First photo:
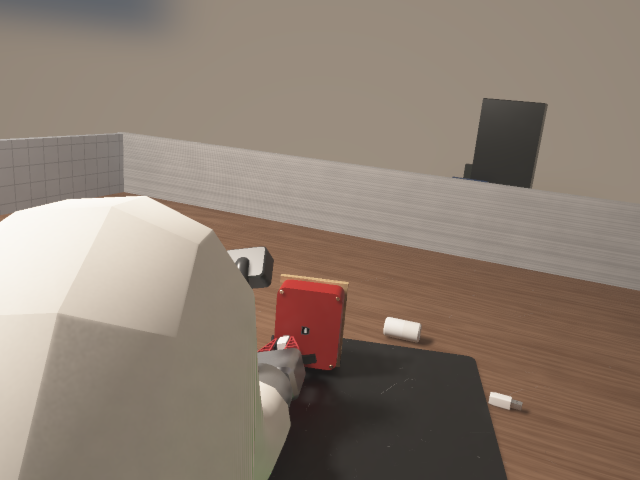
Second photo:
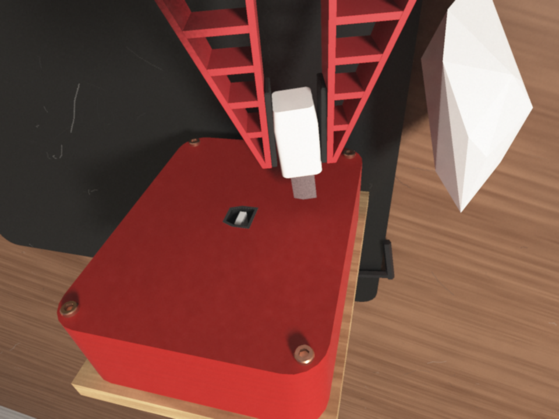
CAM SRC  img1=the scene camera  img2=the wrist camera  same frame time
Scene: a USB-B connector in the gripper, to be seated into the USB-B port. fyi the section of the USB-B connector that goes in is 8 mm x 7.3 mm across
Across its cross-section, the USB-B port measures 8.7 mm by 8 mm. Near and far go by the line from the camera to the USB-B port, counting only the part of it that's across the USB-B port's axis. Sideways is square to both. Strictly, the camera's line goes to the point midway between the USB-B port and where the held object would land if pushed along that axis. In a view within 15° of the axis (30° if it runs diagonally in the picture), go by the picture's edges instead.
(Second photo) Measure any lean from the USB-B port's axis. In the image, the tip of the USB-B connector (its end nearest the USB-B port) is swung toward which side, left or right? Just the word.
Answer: right

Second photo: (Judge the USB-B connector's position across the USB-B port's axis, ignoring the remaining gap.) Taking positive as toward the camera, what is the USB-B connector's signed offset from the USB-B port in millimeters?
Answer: -2.5 mm

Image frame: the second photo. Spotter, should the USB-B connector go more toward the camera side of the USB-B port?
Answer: Yes

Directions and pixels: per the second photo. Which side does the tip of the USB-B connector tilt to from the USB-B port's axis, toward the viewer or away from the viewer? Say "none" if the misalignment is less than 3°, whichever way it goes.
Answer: Away

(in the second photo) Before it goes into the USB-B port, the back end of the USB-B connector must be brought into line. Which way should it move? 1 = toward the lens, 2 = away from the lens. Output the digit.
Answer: 2

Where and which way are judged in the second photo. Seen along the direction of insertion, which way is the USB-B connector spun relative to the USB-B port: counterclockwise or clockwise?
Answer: It's spun counterclockwise.

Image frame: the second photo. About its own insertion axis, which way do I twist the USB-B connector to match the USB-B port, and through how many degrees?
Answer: Clockwise, through 16.5 degrees.
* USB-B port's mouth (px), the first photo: (305, 330)
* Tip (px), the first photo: (287, 338)
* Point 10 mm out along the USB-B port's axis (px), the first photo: (304, 334)
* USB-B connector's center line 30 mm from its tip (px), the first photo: (282, 346)
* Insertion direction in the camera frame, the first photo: [0.14, -0.26, 0.96]
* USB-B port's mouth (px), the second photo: (239, 216)
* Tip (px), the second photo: (304, 190)
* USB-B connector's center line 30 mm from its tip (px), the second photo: (294, 117)
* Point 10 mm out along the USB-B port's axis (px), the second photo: (235, 193)
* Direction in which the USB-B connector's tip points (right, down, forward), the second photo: [0.14, 0.65, 0.74]
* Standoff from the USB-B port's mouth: 5.8 mm
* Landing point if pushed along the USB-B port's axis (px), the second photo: (305, 204)
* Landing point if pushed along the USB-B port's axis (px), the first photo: (288, 336)
